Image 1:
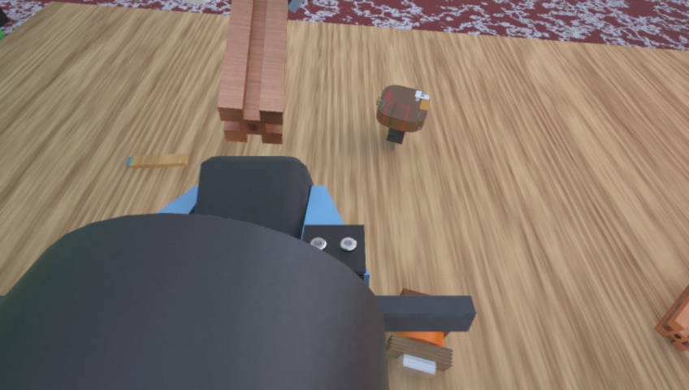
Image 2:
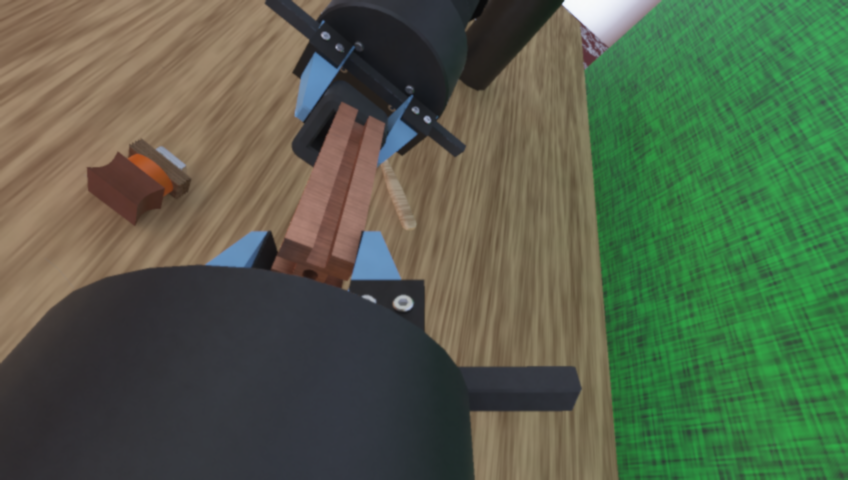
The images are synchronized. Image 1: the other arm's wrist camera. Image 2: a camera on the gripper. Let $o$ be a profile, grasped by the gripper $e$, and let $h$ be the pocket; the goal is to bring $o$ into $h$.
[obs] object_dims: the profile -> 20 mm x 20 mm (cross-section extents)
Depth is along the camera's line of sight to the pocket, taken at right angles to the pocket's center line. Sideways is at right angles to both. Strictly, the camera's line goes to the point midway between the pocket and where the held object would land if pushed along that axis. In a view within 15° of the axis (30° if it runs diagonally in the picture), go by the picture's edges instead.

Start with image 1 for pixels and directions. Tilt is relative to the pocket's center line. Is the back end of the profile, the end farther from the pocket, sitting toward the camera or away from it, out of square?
Away from it

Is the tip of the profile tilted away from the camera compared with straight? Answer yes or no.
no

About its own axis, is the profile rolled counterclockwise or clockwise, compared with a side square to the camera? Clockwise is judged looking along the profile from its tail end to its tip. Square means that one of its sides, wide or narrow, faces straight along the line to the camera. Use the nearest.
Clockwise

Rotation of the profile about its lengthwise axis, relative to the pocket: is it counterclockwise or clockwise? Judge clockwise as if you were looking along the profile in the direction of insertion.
Counterclockwise

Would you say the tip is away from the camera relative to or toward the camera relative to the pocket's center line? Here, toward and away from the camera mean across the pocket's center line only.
Toward

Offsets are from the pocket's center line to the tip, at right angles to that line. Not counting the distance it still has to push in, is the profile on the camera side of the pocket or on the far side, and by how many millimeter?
On the camera side, 11.7 mm.

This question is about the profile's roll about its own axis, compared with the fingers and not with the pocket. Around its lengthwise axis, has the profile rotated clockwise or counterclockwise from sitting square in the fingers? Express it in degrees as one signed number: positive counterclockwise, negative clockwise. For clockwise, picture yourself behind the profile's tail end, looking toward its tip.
-29

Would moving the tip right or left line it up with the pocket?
Right

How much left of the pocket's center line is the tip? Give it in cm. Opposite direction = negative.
+0.42
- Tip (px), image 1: (252, 127)
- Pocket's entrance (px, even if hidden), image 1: (261, 170)
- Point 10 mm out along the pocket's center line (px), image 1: (263, 145)
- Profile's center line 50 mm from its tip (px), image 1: (261, 23)
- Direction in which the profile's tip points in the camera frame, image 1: [0.05, 0.91, -0.40]
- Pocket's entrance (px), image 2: (340, 143)
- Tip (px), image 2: (354, 131)
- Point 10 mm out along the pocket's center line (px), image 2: (338, 150)
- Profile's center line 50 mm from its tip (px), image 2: (334, 196)
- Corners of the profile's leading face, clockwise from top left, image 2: (341, 101), (385, 123), (366, 159), (325, 139)
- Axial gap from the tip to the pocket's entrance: 1.15 cm
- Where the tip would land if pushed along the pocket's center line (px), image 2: (357, 124)
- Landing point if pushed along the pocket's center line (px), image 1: (250, 158)
